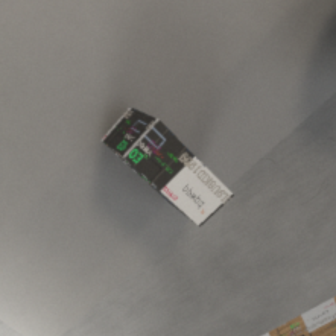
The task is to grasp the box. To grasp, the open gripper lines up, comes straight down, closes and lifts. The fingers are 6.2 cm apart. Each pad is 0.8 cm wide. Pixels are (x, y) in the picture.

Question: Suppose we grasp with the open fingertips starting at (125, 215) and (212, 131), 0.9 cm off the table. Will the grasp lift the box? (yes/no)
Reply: yes
